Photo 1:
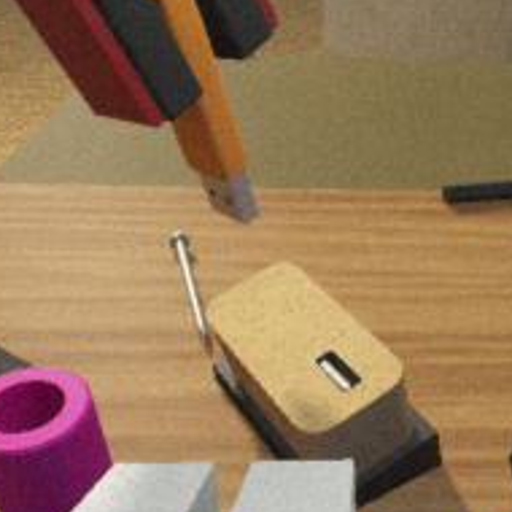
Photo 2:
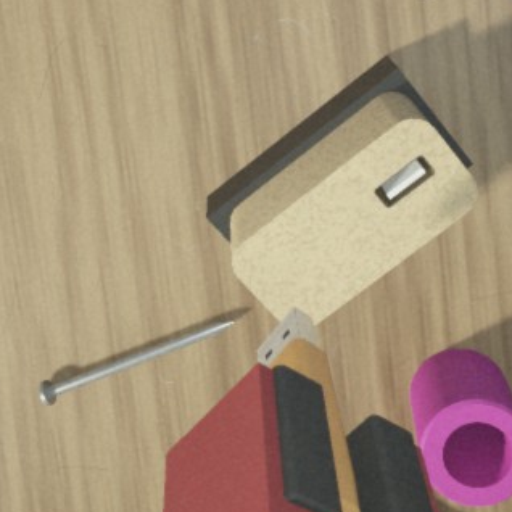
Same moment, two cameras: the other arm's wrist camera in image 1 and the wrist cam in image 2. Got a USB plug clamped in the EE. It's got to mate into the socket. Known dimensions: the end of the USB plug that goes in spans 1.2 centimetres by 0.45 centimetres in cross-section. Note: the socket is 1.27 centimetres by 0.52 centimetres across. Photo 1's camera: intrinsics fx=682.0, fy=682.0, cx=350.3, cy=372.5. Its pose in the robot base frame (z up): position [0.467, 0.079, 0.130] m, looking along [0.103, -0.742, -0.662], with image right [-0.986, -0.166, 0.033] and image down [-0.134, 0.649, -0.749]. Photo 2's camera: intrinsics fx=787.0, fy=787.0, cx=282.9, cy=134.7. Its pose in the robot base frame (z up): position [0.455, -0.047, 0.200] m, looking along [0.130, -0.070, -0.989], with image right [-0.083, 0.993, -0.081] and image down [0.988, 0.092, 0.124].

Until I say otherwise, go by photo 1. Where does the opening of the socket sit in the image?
[337, 370]

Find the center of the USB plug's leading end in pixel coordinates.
[236, 212]

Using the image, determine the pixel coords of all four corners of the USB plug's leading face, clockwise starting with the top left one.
[212, 209], [226, 199], [260, 215], [246, 226]

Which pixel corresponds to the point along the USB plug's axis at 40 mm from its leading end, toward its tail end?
[168, 31]

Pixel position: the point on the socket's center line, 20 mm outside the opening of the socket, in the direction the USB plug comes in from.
[318, 305]

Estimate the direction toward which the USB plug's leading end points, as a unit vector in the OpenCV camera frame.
[0.18, 0.64, 0.75]

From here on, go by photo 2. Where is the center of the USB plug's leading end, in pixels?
[284, 333]

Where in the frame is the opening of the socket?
[404, 181]

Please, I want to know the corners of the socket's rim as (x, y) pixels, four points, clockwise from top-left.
[373, 191], [421, 155], [435, 172], [388, 208]

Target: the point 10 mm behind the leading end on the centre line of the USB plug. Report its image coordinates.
[288, 364]

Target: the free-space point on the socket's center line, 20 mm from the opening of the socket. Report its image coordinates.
[427, 220]

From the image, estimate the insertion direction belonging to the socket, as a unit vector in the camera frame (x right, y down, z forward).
[-0.08, -0.32, 0.95]

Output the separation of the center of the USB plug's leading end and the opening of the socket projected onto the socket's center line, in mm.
23.9 mm

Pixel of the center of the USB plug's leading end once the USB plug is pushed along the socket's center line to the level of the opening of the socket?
[275, 273]

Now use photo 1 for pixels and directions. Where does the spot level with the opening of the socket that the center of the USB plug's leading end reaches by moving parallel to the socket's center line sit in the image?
[264, 289]

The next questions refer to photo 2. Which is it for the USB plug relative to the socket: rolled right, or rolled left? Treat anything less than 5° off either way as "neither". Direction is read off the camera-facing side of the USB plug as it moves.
left

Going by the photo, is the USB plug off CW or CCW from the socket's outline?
It's off 13° CCW.

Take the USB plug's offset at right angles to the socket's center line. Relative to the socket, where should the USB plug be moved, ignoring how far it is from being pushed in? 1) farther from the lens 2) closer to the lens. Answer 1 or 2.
2

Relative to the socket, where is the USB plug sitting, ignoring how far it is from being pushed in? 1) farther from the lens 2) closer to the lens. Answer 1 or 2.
1

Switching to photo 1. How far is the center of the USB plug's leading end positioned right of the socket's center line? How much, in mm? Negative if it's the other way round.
-10.0

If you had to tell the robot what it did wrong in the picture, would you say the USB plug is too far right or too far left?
I'd say it's too far left.
